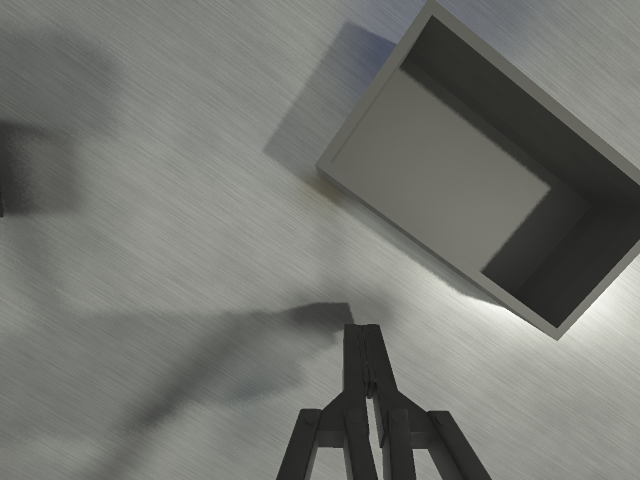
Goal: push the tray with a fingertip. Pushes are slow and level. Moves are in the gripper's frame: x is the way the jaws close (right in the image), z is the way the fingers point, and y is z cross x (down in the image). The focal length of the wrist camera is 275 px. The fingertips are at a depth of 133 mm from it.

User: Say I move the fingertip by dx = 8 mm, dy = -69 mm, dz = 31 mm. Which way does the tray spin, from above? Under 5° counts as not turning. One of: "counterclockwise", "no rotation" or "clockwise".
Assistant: clockwise

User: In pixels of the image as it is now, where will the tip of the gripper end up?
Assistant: [383, 172]

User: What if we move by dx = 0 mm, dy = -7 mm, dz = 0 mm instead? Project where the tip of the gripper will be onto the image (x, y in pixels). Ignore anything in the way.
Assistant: [361, 323]

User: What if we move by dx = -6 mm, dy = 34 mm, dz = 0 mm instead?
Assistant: [345, 372]
